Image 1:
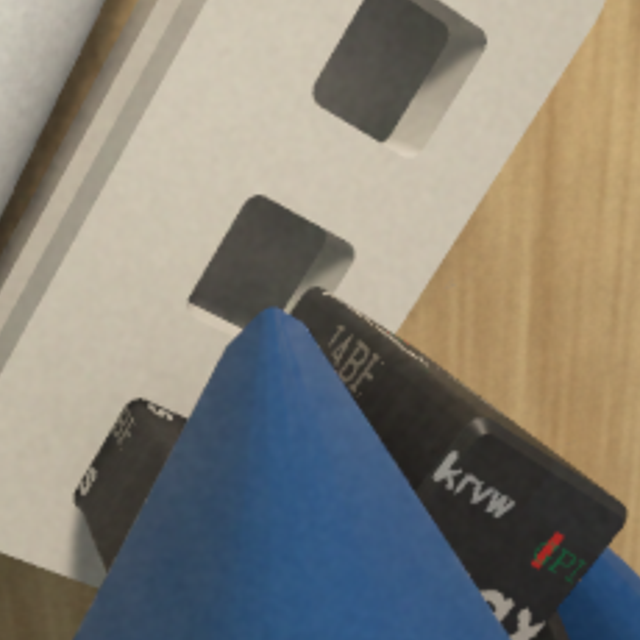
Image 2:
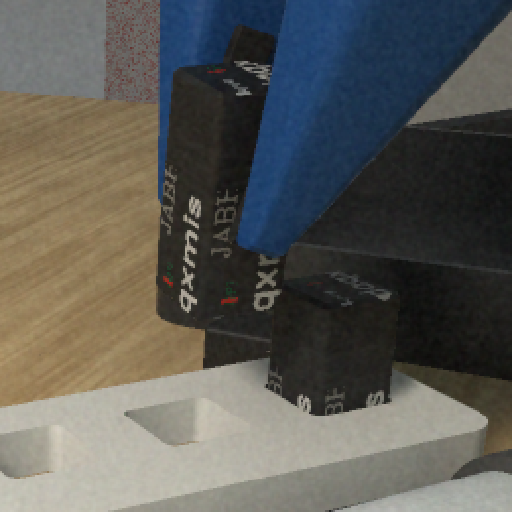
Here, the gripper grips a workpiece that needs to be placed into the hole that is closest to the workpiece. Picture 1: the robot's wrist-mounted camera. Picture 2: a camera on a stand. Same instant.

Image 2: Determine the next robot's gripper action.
Tilt the workpiece's tail end 3 degrees left and 5 degrees to the far side, pivoting on its tip. Roll it 4 degrees counterclockwise, as seen from its tail end. Shift the workpiece 3.4 mm left and 2.5 mm to the near side. Then push it straight in.
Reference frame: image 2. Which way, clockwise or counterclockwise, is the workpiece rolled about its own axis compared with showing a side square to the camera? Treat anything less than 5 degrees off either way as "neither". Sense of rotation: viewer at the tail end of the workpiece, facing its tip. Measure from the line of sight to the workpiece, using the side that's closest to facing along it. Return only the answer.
Counterclockwise
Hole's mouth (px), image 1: [271, 279]
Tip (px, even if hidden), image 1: [324, 379]
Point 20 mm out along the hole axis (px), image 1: [348, 344]
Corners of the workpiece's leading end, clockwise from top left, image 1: [311, 289], [415, 357], [336, 464], [232, 402]
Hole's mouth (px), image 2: [187, 420]
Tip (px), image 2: [216, 298]
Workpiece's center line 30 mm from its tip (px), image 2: [236, 104]
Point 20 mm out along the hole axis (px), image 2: [193, 298]
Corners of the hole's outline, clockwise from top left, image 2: [119, 411], [203, 395], [257, 429], [170, 447]
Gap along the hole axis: 19.3 mm
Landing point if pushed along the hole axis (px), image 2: [209, 415]
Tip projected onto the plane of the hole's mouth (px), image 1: [254, 313]
